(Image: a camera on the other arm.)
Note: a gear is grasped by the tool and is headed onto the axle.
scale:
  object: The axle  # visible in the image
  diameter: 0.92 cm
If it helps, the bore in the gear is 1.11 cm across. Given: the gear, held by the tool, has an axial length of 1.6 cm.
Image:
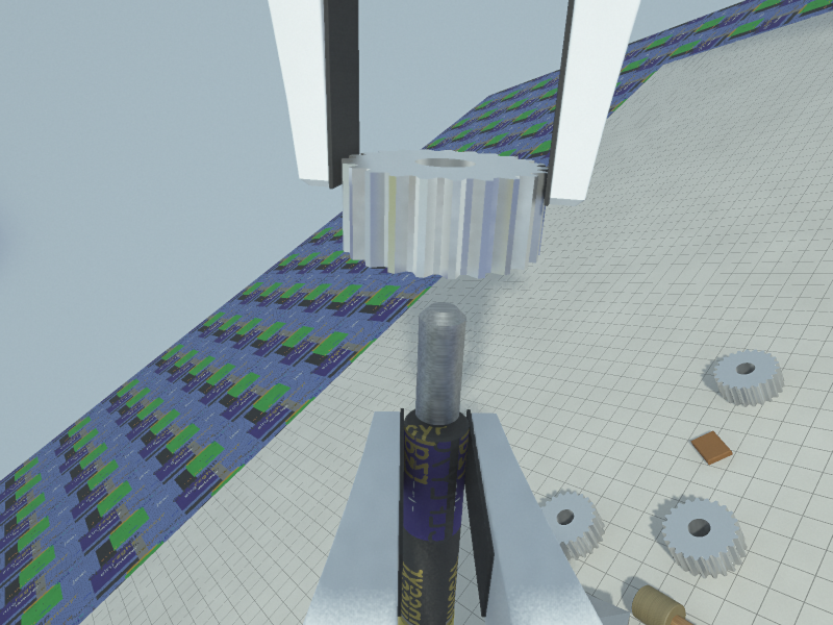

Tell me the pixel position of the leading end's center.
[440, 246]
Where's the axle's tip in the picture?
[443, 307]
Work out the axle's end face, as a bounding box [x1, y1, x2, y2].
[429, 302, 456, 312]
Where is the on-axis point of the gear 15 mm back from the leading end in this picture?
[444, 167]
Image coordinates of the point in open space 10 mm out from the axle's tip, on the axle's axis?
[445, 257]
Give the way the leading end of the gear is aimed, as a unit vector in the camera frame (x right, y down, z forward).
[-0.03, 0.92, 0.40]
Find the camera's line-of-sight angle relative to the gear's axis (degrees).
74°
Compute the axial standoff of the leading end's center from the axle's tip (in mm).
10.4 mm
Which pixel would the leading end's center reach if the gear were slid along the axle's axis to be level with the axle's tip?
[438, 297]
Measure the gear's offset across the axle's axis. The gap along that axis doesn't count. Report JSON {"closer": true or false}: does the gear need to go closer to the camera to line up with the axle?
{"closer": true}
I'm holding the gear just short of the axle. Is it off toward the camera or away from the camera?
It's off away from the camera.
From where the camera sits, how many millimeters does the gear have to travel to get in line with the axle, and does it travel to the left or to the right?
1.1 mm, to the right
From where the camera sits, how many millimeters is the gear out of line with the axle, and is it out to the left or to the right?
1.1 mm, to the left
